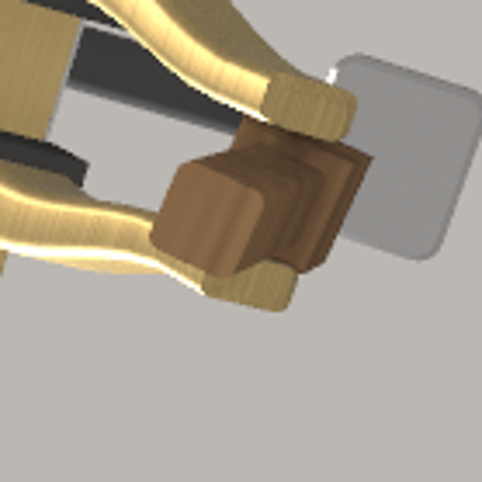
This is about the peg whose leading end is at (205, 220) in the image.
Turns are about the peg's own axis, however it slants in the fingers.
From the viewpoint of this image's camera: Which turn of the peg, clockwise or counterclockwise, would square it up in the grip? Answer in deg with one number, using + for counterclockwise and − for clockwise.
6
